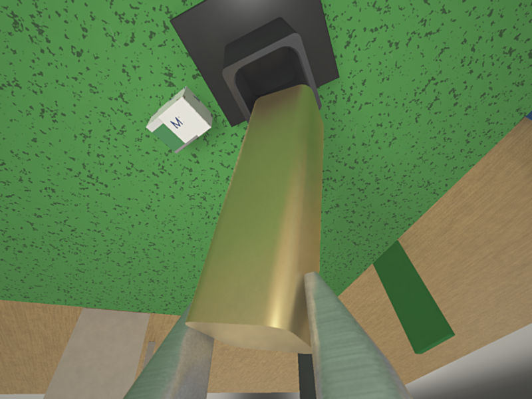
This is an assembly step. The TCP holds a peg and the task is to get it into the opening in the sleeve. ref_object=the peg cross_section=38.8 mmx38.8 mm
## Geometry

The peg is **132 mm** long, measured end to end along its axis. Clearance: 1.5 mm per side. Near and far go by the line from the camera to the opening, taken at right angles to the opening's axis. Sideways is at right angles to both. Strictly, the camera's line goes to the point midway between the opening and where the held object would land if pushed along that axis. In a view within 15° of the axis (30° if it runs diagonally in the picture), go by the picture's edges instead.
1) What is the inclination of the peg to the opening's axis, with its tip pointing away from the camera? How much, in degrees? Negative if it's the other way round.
-6
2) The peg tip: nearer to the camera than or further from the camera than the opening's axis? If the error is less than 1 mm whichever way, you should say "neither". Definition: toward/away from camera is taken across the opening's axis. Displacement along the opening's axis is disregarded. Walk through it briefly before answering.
Tip at (289, 117), opening at (274, 91)
Gap along the axis ≈ 8.0 mm
Pushed straight in, it lands at (288, 112)
Its miss has a component of 24.5 px further from the camera
Scale that way ≈ 1.46 px/mm
Offset = 24.5 / 1.46 = 16.8 mm
Final answer: further
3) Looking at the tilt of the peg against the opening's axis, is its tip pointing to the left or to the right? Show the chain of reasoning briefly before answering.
Tip at (289, 117)
50 mm back along its center line: (280, 172)
If it were straight, that would be at (305, 158)
The difference has a component of 28.3 px to the left
At about 1.9 px/mm, that's 28.3 / 1.9 = 14.9 mm
Its rear end leans asin(14.9 / 50) = 17° that way, so its tip points to the right
Final answer: right
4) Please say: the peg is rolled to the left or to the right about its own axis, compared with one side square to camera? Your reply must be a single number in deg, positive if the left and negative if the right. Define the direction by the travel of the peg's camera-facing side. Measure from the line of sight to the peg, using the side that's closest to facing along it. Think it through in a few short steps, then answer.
Across its tip, its midline runs from (263, 124) to (318, 109)
Square to the camera, that would run from (260, 112) to (319, 121)
So it's rolled about 28° to the left
Final answer: 28
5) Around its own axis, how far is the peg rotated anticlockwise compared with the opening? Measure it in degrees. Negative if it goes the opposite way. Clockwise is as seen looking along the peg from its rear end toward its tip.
0
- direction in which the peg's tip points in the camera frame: [0.14, -0.77, 0.62]
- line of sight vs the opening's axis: 20 degrees
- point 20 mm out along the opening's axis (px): (278, 102)
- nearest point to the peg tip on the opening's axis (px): (276, 95)
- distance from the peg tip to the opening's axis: 17.1 mm
